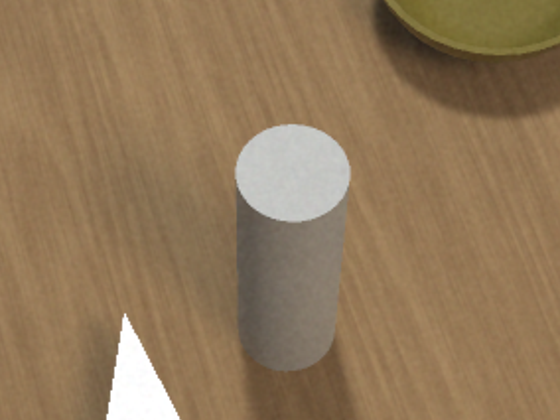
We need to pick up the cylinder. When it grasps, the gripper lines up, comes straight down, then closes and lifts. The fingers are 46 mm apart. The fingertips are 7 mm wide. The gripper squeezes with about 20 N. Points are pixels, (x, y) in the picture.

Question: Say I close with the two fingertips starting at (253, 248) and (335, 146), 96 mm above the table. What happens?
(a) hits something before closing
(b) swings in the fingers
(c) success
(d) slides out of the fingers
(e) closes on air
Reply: c
